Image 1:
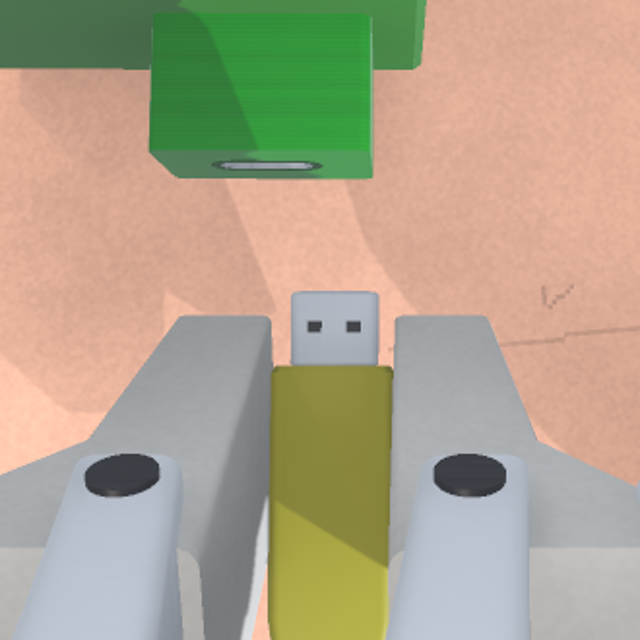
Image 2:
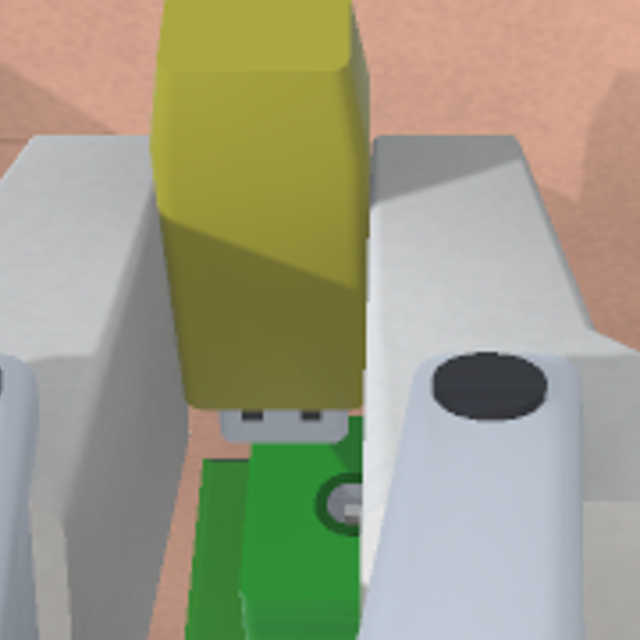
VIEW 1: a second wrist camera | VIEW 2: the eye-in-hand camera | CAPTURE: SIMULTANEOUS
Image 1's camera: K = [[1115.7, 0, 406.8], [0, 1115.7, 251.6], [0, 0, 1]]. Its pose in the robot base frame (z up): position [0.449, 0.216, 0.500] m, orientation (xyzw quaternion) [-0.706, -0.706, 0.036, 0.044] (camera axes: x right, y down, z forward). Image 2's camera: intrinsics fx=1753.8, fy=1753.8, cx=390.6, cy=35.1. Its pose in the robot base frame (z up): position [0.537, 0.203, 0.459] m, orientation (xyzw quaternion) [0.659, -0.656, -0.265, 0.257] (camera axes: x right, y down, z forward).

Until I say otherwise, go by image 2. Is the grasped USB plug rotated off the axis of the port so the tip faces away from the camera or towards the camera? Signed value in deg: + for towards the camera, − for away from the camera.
0.0
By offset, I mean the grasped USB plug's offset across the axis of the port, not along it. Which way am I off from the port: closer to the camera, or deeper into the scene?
Closer to the camera.
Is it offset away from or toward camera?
Toward
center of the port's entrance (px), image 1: (267, 165)
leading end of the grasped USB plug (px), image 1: (335, 292)
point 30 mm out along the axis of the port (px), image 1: (262, 476)
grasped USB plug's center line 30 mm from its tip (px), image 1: (332, 618)
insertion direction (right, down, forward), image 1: [0.00, -0.99, 0.11]
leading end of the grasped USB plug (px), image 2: (284, 428)
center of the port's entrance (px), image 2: (391, 504)
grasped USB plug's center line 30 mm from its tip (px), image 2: (261, 102)
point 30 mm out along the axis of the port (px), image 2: (391, 225)
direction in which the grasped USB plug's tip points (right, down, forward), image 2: [0.00, 0.73, 0.69]
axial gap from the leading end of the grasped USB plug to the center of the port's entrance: 12.6 mm
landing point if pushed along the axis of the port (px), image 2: (292, 533)
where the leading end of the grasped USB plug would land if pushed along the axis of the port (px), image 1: (336, 160)
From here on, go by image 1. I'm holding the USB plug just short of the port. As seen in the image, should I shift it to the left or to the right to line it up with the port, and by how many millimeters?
To the left, 6.6 mm
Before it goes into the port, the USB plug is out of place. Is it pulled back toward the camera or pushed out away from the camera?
Pulled back
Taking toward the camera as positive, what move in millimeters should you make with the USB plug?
-2.9 mm
